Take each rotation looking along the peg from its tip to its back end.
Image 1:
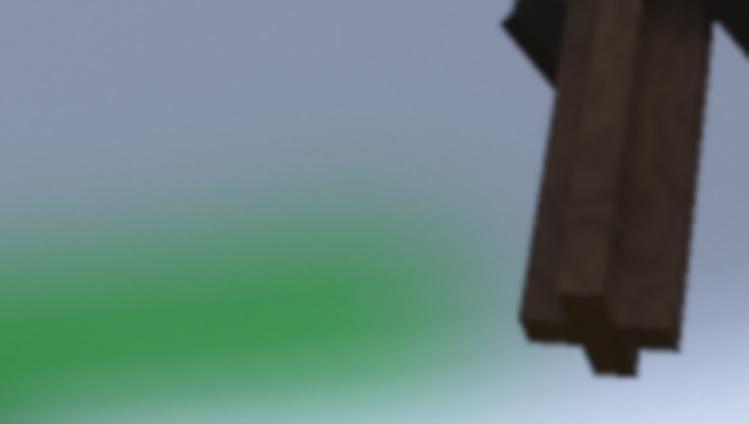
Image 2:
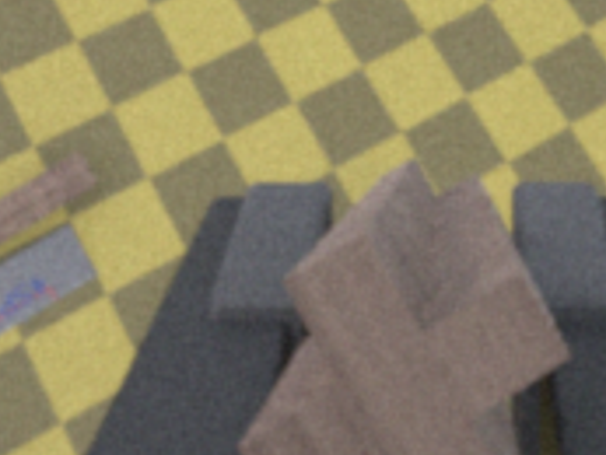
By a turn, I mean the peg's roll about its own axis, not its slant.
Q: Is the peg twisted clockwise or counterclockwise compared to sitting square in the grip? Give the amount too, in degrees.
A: 31 deg clockwise
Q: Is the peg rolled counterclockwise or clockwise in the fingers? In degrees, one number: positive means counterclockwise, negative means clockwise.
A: -31
